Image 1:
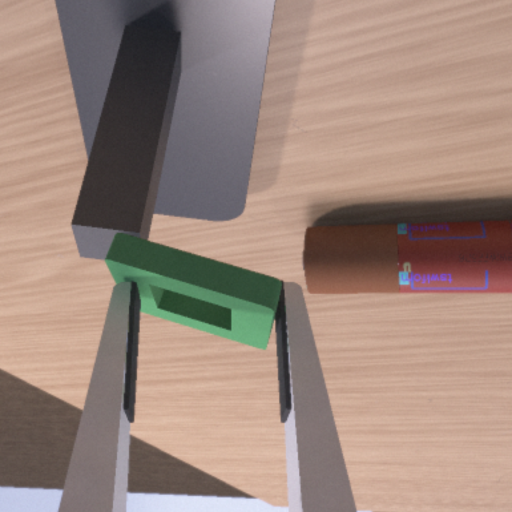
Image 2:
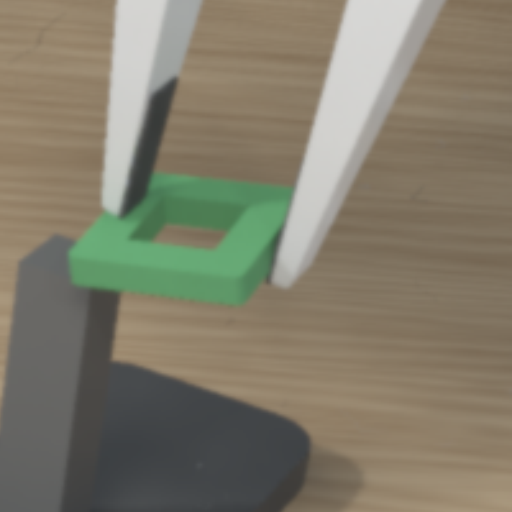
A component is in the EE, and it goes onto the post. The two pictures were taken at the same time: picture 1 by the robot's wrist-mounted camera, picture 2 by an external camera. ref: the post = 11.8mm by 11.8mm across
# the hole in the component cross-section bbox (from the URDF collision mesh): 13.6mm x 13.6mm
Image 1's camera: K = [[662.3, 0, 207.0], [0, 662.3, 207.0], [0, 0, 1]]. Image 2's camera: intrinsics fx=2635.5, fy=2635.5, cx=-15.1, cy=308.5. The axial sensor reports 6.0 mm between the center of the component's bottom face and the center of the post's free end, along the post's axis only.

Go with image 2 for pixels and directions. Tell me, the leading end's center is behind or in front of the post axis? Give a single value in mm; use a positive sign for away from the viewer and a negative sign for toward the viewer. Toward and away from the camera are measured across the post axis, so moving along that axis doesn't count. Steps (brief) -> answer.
Image 2: leading end at (191, 251), post at (72, 259)
Image 1: leading end at (200, 282), post at (108, 245)
Let g be the gap along the axis, d the offset away from image 2's camera, and s the offset to the right in image 2
s ≈ 16.8 mm
In image 2 it looks 3.3 mm out along the axis: 0.9 g + 0.44 d - 0.01 s = 3.3
In image 1 it looks 2.7 mm out along the axis: 0.89 g - 0.38 d - 0.25 s = 2.7
Solving: g = 5.9 mm, d = -4.3 mm
Final answer: -4.3
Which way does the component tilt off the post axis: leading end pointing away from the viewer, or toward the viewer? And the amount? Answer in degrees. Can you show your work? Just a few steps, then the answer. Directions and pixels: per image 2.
If it were straight, the component would be seen about 64° from end-on
It's seen about 61° from end-on
Its back end leans 64 - 61 = 3° toward the viewer, so its leading end points away from the viewer
Final answer: 3 degrees away
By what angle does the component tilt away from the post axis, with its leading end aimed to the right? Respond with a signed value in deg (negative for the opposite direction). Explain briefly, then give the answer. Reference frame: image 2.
Leading end at (191, 251)
10 mm back along its center line: (185, 189)
If it were straight, that would be at (201, 188)
The difference has a component of 15.8 px to the left
At about 7.07 px/mm, that's 15.8 / 7.07 = 2.2 mm
Its back end leans asin(2.2 / 10) = 13° that way, so its leading end points to the right
Final answer: +13
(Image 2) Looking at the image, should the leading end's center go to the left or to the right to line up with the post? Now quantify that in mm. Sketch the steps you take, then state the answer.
Leading end at (191, 251), post at (72, 259)
Gap along the axis ≈ 6.0 mm
Pushed straight on, it lands at (185, 288)
Its miss has a component of 115.9 px to the right
Scale that way ≈ 6.88 px/mm
Offset = 115.9 / 6.88 = 16.8 mm
Final answer: 16.8 mm left
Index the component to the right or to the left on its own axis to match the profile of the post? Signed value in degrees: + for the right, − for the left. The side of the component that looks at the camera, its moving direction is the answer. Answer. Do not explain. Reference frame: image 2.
-2
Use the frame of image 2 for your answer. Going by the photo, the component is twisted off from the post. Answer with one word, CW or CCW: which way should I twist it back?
CW
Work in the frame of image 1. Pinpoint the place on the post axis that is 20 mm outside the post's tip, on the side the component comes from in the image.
(83, 353)
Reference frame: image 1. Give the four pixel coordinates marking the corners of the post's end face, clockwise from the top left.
(70, 224), (139, 233), (143, 265), (80, 257)
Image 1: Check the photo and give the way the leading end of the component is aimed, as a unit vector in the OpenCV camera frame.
[0.31, -0.87, 0.39]
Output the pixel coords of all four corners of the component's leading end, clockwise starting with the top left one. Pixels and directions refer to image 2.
(143, 199), (311, 218), (243, 308), (69, 285)
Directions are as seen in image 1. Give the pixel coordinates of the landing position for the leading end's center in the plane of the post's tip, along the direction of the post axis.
(205, 251)
